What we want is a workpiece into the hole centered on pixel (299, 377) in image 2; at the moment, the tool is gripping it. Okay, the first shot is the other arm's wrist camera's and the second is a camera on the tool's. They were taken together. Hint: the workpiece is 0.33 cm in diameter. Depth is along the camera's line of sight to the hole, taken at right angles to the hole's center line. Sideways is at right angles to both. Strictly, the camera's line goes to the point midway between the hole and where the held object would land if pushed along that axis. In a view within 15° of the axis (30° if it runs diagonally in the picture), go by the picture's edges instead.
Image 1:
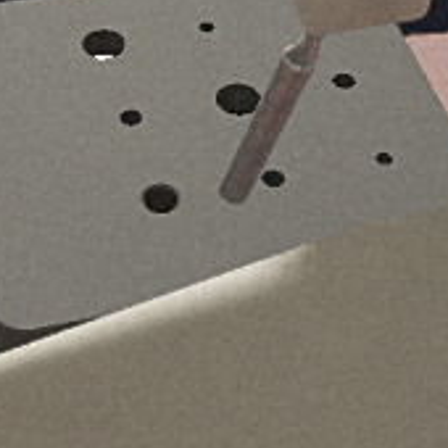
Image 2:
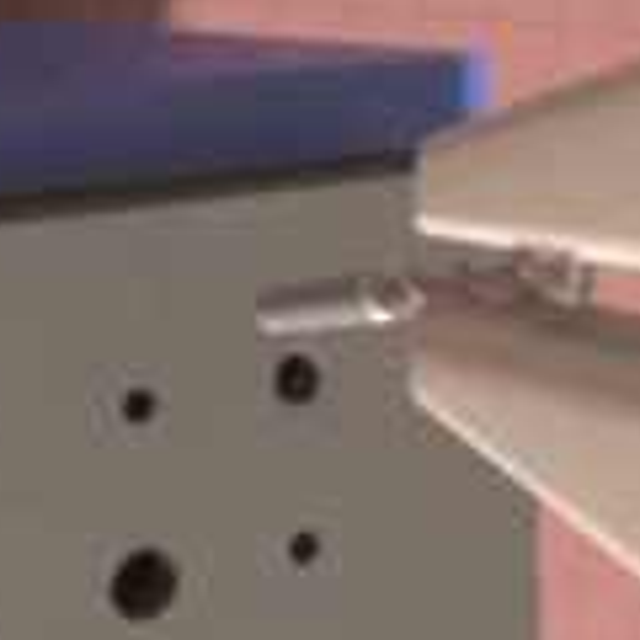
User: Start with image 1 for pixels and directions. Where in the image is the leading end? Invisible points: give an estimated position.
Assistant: [232, 193]
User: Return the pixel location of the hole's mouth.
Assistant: [160, 198]
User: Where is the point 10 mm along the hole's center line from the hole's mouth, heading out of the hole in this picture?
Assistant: [164, 137]
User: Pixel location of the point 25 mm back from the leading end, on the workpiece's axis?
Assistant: [304, 49]
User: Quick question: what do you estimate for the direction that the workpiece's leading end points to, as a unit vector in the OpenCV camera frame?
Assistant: [-0.15, 0.53, 0.83]
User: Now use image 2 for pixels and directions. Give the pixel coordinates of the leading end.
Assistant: [273, 308]
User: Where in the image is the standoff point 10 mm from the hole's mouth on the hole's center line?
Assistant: [361, 398]
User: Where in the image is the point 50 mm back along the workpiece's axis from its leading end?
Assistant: [556, 275]
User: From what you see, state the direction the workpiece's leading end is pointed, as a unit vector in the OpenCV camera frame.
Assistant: [-0.47, 0.21, 0.86]
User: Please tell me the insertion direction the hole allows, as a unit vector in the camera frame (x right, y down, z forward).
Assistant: [-0.60, 0.02, 0.80]
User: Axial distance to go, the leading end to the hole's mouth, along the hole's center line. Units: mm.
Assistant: 7 mm
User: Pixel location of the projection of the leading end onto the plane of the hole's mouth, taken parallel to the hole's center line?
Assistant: [229, 295]
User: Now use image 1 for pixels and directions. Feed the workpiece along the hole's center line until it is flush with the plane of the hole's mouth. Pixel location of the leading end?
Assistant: [227, 236]
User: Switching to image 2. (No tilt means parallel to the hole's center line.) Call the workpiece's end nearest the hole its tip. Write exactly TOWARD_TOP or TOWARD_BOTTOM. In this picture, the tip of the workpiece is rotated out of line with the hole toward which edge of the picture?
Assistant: TOWARD_BOTTOM
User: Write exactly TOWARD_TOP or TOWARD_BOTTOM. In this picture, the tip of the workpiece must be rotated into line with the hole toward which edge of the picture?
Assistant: TOWARD_TOP
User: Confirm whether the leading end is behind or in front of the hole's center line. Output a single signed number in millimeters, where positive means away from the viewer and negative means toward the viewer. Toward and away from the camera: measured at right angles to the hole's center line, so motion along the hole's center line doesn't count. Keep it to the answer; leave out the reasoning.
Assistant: -8
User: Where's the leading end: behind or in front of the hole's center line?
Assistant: In front
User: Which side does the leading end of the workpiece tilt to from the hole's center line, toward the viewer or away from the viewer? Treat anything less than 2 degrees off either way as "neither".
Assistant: Away
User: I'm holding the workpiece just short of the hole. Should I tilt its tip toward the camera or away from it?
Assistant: Toward the camera.
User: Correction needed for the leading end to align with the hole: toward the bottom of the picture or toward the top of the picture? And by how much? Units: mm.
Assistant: Down, 4 mm
